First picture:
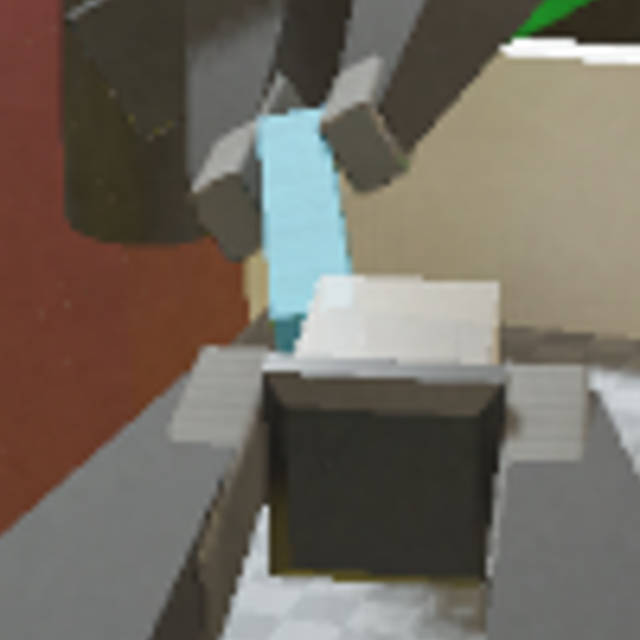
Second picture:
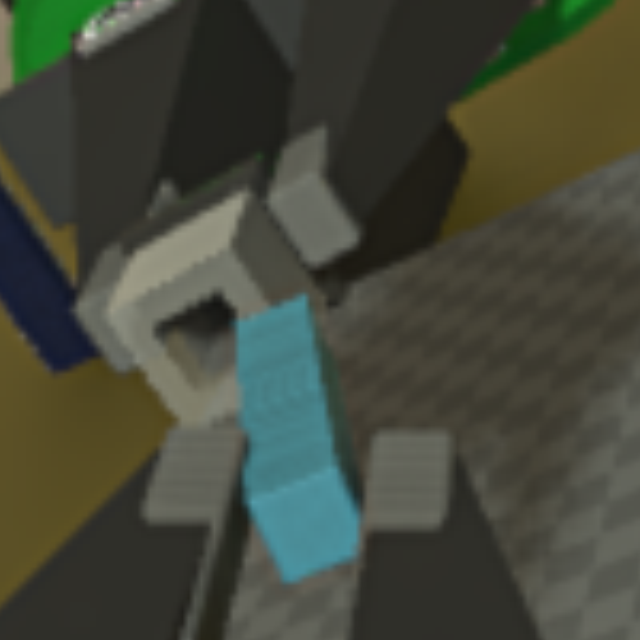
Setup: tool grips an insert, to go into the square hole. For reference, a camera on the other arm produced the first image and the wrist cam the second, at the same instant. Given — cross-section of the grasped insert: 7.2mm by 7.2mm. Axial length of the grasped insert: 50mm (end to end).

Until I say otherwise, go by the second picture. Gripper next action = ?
Swing the insert's back end 6° to the left and 9° away from the viewer, pivoting on its leading end. Turn it 10° anticlockwise, as seen from its back end. Move the insert 7 mm to the left and 5 mm away from the viewer. Then push it straight in.
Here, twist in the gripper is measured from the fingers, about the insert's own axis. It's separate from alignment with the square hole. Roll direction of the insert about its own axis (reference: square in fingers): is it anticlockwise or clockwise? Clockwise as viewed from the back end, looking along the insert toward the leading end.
anticlockwise
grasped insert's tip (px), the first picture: (321, 349)
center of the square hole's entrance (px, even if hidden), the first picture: (411, 359)
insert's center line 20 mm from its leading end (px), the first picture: (310, 255)
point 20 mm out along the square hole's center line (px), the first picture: (431, 268)
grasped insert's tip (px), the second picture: (285, 341)
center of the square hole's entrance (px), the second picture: (208, 342)
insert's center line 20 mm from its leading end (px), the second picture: (293, 406)
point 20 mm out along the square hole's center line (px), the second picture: (178, 429)
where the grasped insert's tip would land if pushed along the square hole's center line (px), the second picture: (290, 320)
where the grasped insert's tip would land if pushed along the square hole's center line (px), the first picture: (312, 376)
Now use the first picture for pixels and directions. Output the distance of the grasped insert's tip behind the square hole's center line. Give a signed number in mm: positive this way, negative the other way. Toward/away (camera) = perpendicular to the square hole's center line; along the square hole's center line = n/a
4
